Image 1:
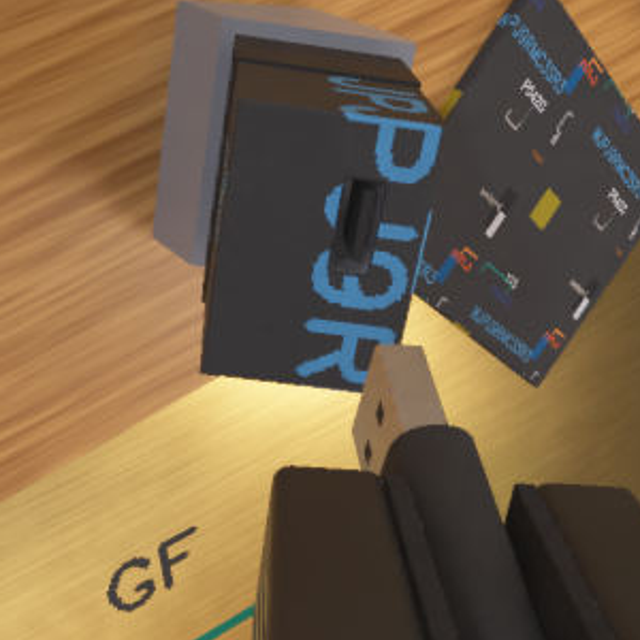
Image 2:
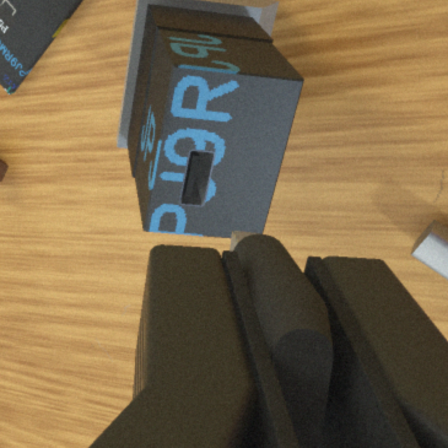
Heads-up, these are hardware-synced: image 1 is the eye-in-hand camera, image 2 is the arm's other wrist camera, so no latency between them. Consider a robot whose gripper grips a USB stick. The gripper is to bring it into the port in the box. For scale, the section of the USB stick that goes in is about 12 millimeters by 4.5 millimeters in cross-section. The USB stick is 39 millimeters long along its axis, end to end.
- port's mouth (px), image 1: (356, 227)
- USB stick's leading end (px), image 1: (385, 388)
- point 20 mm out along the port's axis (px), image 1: (376, 288)
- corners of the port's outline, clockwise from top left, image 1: (346, 178), (385, 183), (366, 275), (329, 270)
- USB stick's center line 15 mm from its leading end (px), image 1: (421, 516)
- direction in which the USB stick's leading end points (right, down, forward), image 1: [-0.11, -0.68, 0.73]
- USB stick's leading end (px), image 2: (241, 269)
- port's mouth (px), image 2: (196, 178)
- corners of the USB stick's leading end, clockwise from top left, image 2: (231, 229), (261, 232), (251, 307), (222, 304)
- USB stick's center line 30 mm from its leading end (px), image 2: (279, 354)
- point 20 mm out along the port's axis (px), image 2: (214, 231)
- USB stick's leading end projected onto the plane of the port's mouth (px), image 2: (202, 162)
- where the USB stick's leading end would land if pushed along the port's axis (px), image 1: (347, 254)

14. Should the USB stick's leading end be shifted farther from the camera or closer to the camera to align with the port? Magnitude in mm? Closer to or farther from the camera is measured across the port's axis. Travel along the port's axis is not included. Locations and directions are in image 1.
closer, 3 mm

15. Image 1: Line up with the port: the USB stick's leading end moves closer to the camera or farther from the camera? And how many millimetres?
closer, 3 mm

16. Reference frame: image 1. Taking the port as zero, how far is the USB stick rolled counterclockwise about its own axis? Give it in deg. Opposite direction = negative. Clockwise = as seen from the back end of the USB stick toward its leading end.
2

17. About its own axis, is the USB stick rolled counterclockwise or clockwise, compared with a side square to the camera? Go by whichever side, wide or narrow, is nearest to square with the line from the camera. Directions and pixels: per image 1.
clockwise

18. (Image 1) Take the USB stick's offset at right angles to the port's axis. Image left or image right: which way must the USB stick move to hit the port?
Image right

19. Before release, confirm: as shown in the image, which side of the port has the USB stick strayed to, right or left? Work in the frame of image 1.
Left

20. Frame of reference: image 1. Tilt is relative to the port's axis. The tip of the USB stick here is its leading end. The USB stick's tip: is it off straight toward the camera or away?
Toward, by 19°.

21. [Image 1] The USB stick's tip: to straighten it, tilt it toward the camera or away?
Away, by 19°.

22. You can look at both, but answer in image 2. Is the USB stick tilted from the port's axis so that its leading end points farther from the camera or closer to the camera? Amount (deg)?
farther, 19 degrees
